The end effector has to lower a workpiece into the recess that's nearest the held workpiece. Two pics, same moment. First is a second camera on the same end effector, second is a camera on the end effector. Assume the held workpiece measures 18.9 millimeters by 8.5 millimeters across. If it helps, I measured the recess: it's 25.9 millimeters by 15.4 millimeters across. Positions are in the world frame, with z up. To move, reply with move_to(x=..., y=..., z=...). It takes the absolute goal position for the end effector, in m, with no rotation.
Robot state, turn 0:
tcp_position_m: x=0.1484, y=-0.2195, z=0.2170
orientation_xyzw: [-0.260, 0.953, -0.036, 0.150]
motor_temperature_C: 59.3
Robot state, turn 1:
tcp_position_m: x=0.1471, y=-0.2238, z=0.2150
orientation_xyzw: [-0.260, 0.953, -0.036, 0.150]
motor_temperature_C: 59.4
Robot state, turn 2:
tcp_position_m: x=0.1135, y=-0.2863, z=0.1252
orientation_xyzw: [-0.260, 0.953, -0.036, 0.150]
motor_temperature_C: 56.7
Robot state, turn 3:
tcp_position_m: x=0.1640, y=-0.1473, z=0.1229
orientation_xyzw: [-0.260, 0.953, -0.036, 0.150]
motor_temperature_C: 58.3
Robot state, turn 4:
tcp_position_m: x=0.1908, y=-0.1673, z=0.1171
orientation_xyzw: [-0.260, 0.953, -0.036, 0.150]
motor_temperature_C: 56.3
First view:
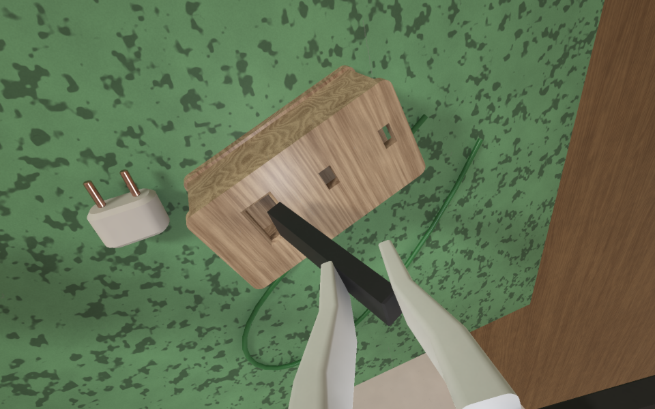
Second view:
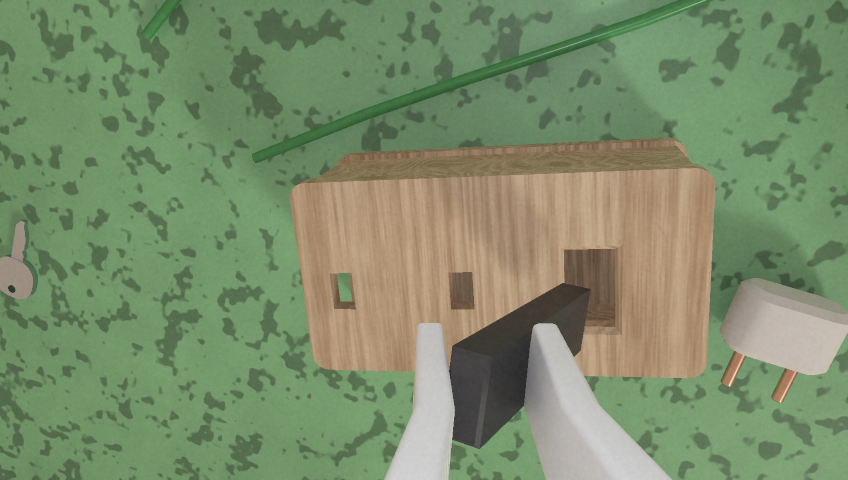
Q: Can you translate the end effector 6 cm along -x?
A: move_to(x=0.1308, y=-0.1673, z=0.1171)
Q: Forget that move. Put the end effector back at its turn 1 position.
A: move_to(x=0.1471, y=-0.2238, z=0.2150)
